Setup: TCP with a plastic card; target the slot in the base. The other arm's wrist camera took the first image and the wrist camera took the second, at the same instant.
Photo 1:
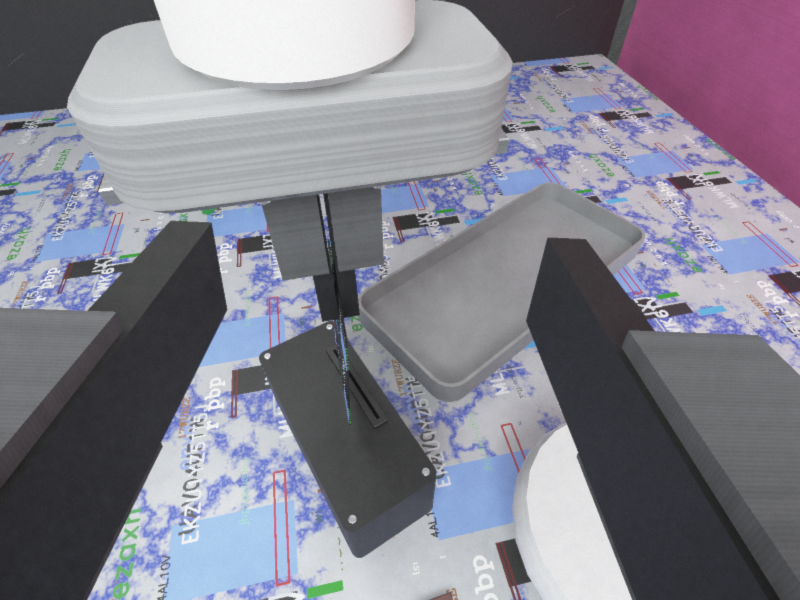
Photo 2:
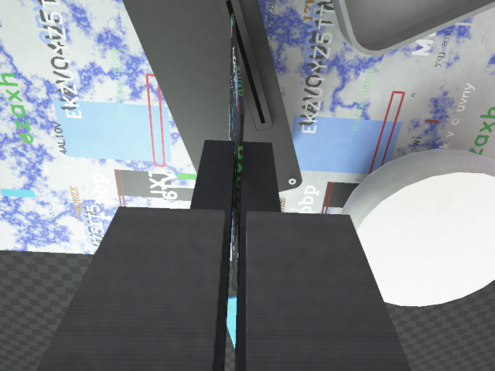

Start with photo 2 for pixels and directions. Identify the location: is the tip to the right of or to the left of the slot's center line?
Left
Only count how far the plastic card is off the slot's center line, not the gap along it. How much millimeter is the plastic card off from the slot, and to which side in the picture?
6.9 mm to the left
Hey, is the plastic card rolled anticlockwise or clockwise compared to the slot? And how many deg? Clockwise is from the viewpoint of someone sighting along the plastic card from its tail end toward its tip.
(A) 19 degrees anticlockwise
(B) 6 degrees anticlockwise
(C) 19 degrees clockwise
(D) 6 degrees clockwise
C
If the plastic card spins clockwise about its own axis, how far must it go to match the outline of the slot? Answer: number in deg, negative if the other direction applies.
-19
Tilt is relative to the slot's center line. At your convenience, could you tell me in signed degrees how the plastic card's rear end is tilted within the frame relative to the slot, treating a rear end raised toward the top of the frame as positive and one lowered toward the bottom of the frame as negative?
-5°
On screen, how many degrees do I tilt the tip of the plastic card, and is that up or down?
5°, down
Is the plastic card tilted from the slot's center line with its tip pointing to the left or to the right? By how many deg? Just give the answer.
Left, 3 degrees
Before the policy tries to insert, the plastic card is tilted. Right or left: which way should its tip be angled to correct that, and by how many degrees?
Right, 3 degrees
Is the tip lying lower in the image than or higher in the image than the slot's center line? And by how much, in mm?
Lower, 3.4 mm
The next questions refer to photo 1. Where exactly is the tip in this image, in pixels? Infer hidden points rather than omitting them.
(342, 379)
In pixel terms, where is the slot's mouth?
(354, 382)
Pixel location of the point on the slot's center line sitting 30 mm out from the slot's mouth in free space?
(350, 352)
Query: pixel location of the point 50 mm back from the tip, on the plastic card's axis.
(339, 331)
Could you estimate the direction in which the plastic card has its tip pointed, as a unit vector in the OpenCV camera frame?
[-0.07, 0.62, 0.78]
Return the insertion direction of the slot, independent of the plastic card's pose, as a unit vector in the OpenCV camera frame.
[0.01, 0.68, 0.74]
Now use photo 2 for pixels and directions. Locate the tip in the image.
(231, 82)
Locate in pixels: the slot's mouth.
(247, 67)
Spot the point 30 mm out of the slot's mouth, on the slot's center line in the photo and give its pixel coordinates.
(247, 87)
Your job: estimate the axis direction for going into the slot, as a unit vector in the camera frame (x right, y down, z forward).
[-0.01, -0.53, 0.84]
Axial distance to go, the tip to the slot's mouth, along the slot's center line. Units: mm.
10.8 mm
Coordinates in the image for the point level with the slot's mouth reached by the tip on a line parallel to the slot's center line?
(232, 75)
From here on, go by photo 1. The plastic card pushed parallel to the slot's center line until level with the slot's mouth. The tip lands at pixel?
(344, 389)
